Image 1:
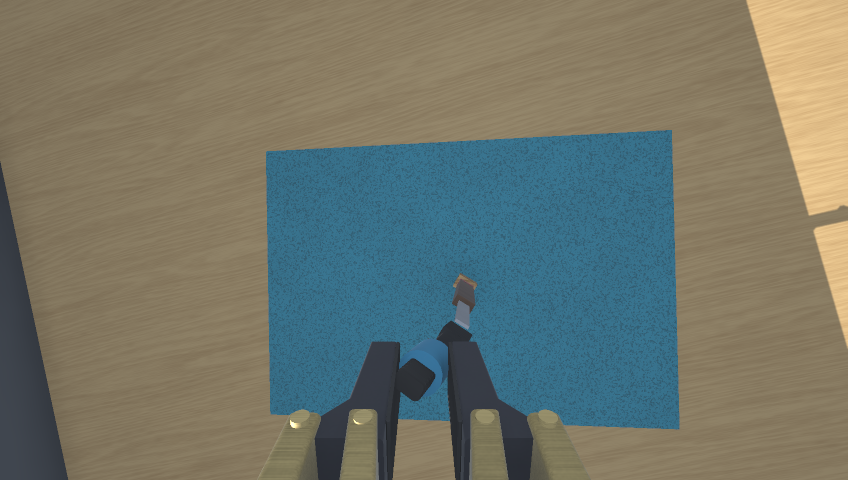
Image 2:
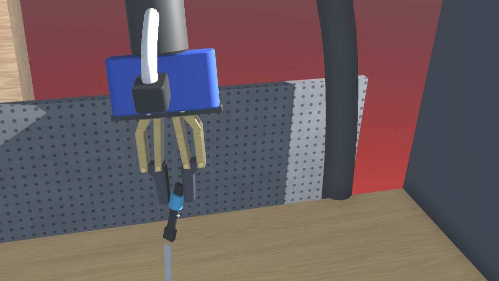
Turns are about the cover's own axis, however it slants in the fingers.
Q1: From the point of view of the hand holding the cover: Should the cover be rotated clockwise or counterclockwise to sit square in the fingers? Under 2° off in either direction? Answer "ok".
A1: Counterclockwise
